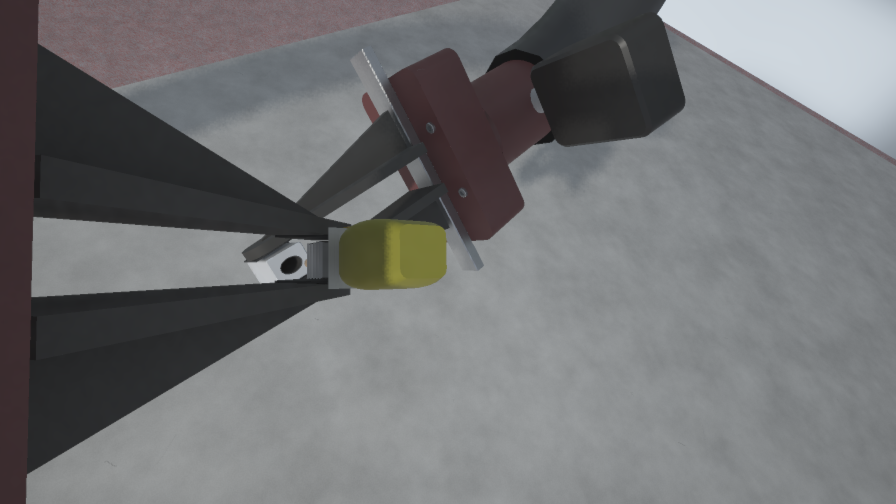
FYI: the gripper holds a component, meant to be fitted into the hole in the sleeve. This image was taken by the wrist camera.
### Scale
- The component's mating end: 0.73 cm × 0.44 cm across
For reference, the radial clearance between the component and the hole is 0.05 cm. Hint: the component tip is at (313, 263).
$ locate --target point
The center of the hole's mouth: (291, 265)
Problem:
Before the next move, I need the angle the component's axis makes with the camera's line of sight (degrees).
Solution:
19

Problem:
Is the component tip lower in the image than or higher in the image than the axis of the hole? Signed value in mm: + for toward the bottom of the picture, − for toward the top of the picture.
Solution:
-0.9

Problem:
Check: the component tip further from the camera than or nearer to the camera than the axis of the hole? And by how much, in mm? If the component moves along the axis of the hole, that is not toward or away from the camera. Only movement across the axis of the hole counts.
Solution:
1.4 mm further

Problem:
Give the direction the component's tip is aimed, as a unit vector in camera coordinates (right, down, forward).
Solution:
[-0.58, 0.06, 0.81]

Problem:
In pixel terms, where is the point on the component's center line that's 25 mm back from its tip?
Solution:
(340, 260)

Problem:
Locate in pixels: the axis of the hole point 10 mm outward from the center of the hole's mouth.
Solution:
(300, 265)

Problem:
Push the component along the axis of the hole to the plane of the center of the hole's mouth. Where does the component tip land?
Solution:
(295, 262)

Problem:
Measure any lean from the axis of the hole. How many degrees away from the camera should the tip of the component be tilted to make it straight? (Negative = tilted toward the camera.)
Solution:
-2°

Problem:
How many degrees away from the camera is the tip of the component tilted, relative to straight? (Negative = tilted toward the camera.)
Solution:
2°

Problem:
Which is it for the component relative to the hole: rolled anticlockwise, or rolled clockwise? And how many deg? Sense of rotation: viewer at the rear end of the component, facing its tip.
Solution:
32° clockwise
